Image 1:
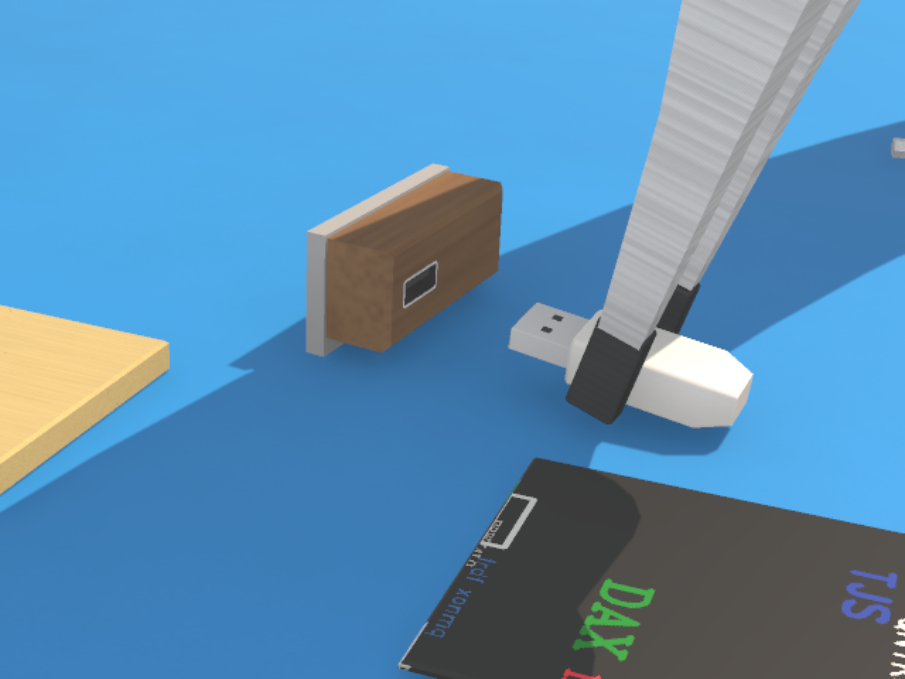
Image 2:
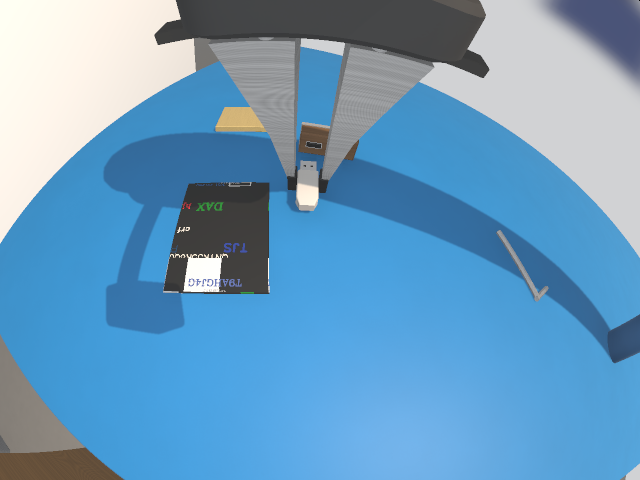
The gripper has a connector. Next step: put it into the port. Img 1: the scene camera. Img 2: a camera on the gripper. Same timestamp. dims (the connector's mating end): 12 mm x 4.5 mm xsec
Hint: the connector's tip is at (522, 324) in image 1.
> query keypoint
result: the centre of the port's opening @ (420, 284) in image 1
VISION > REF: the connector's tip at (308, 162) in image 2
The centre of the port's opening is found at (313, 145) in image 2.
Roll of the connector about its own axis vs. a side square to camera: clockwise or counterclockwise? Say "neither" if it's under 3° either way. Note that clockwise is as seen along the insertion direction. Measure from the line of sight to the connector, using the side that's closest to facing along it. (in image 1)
counterclockwise
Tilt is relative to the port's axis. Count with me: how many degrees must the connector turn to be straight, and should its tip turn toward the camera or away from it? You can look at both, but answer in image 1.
5 degrees, away from the camera.
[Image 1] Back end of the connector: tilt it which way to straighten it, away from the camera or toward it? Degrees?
Toward the camera, 5°
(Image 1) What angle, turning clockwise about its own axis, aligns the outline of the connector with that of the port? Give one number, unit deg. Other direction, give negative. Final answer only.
+4
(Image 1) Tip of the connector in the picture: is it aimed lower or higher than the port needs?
higher
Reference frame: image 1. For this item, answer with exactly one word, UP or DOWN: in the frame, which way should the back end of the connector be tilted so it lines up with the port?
UP
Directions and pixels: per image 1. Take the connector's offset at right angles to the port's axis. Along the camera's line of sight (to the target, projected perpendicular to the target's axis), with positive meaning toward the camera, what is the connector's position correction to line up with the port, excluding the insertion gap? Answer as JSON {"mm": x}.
{"mm": -1.9}
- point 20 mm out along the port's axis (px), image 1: (514, 307)
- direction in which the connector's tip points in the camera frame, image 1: [-0.90, -0.31, 0.32]
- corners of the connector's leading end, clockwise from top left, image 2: (300, 160), (316, 161), (315, 165), (300, 164)
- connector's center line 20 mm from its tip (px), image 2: (307, 182)
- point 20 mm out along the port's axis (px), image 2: (312, 159)
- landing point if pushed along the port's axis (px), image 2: (310, 146)
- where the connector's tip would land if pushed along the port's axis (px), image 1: (412, 297)
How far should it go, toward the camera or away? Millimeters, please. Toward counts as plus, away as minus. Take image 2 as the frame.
+1.5 mm
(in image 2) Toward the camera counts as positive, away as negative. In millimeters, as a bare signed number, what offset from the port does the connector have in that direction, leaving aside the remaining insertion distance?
-1.5
